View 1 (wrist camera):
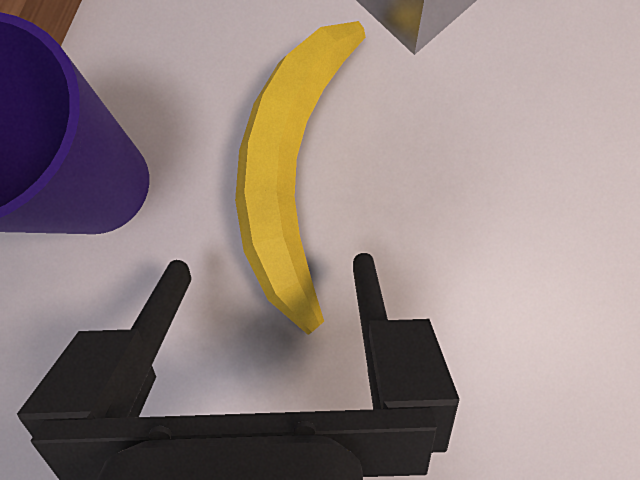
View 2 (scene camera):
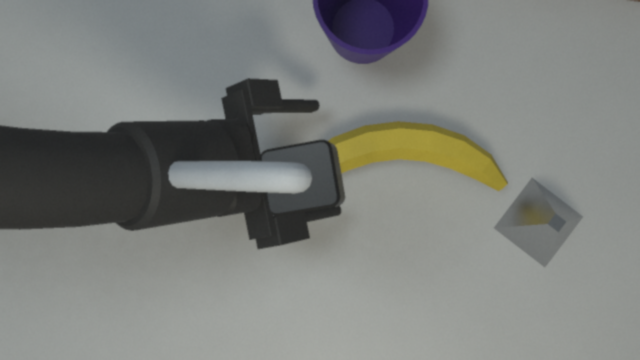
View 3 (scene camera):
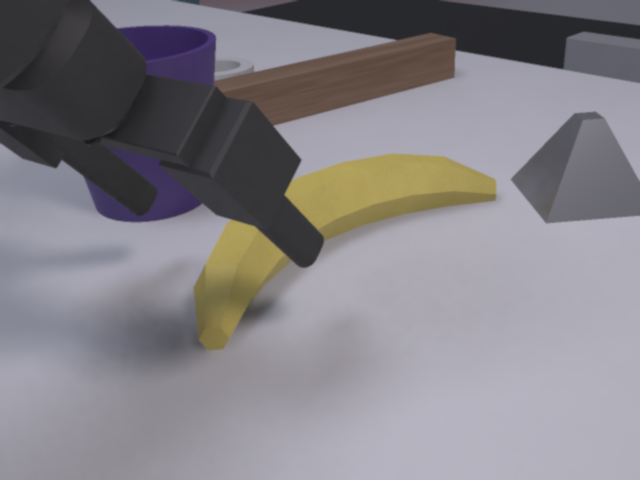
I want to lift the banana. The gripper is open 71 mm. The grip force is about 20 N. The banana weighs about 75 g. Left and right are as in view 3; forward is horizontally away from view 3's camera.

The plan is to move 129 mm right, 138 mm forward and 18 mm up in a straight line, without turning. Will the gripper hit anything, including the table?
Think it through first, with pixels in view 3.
Path of the gripper's tip: (223, 224) to (500, 64)
Height above the table: 31 mm to 49 mm
Nothing is in the way.
Answer: No.
